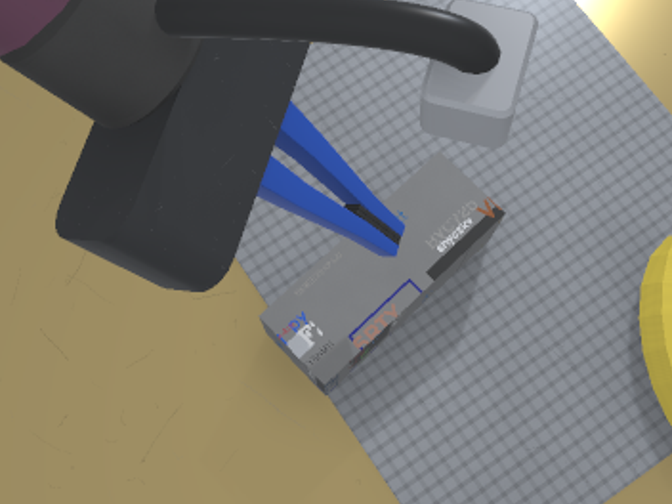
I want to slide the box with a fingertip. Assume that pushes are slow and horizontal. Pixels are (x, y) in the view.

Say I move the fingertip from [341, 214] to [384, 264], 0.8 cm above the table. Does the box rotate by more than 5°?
Yes.
